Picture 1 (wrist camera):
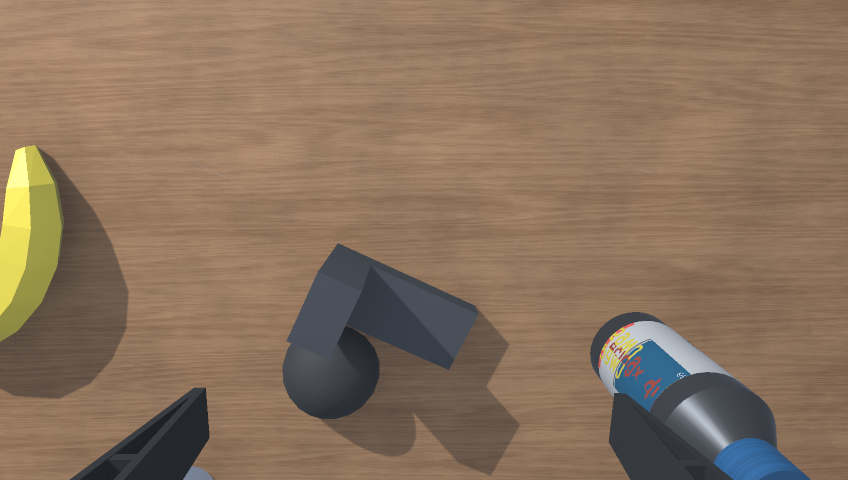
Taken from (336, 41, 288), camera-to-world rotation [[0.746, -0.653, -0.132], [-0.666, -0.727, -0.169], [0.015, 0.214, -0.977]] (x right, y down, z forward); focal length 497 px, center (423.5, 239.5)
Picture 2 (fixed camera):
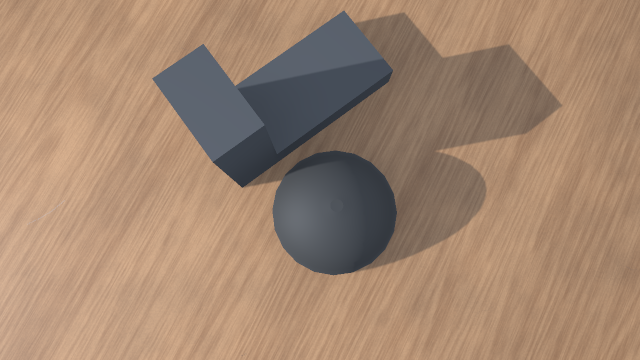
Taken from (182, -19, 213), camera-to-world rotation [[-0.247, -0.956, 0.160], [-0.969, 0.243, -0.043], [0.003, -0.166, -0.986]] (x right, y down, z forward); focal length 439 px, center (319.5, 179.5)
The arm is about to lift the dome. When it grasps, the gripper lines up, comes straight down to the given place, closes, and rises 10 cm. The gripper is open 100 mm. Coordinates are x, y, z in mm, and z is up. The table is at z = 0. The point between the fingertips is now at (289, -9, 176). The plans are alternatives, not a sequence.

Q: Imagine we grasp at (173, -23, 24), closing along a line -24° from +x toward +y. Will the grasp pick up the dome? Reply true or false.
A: false

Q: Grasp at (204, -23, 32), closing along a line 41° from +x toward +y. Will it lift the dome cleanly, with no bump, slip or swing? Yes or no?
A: No
